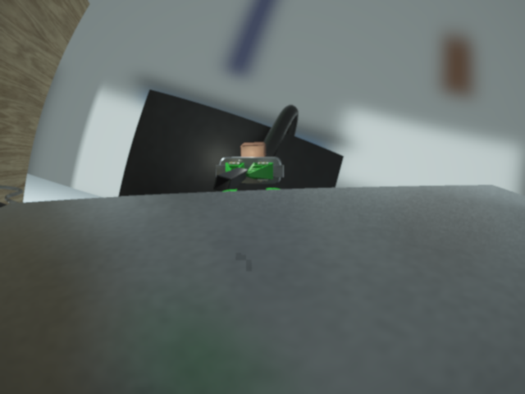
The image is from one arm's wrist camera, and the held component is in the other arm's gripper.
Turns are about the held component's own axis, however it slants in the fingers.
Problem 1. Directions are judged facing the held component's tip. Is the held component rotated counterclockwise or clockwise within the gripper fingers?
Clockwise
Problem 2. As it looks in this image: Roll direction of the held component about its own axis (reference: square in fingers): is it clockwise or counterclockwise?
Clockwise
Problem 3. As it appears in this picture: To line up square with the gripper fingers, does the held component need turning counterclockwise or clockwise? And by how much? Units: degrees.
Counterclockwise, 15.9 degrees
